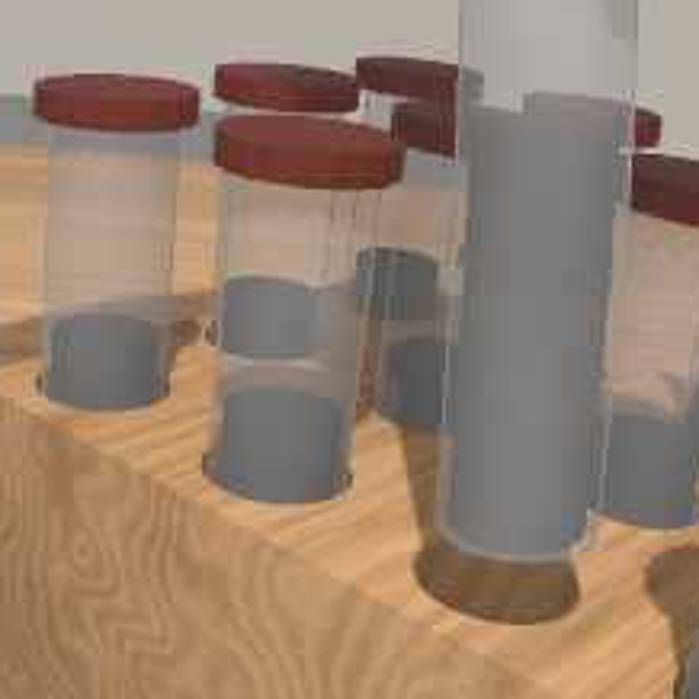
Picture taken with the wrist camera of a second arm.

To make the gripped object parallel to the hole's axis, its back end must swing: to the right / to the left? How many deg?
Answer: Right, 5°
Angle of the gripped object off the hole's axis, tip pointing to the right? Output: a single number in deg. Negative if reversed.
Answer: +5
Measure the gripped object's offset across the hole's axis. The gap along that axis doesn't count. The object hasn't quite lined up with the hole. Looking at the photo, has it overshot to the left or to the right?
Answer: It has overshot to the right.
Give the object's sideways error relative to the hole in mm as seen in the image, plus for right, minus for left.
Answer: +1 mm
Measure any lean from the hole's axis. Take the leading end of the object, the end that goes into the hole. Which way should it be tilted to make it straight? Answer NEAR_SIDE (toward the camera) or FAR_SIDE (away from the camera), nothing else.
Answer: FAR_SIDE
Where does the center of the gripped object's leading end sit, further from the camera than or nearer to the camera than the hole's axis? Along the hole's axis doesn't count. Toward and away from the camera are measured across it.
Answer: Nearer
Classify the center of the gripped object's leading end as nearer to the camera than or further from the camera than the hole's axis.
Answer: Nearer
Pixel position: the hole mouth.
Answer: (497, 577)
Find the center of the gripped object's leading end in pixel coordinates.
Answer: (514, 534)
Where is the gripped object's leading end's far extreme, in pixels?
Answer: (520, 508)
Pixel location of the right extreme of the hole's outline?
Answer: (581, 595)
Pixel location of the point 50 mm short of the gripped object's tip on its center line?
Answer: (541, 205)
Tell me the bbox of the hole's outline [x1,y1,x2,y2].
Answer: [412, 535, 580, 624]
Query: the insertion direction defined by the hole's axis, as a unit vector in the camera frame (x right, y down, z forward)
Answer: [-0.06, 0.90, 0.42]
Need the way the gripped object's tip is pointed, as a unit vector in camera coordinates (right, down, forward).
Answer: [0.01, 0.94, 0.33]
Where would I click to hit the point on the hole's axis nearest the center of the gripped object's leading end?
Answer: (508, 523)
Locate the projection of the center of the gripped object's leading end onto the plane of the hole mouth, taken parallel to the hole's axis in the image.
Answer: (503, 589)
